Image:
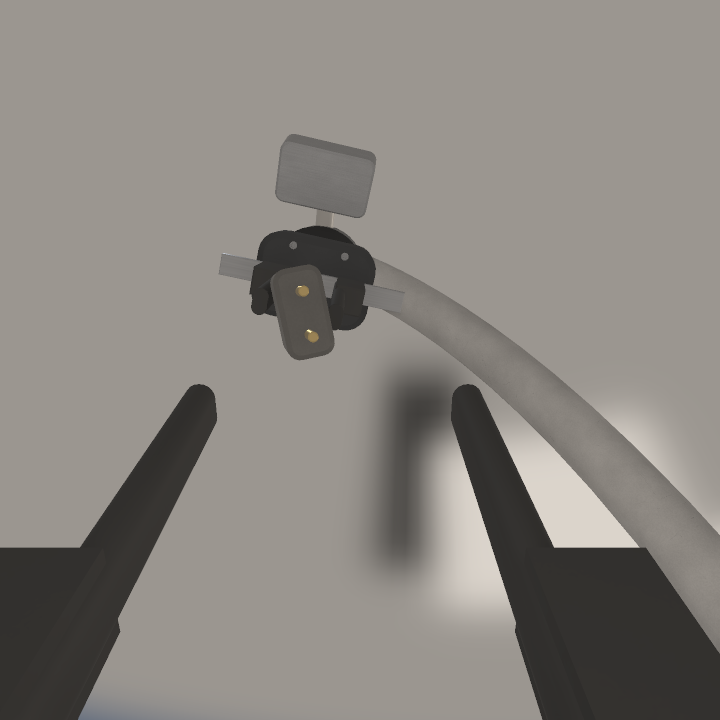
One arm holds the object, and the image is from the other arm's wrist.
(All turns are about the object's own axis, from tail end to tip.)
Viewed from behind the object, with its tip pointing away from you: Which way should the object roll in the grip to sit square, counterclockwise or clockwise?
counterclockwise

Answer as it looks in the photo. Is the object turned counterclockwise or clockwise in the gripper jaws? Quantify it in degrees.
counterclockwise, 23°

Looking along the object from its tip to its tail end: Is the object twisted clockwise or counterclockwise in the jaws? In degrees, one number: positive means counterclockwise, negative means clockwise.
+23
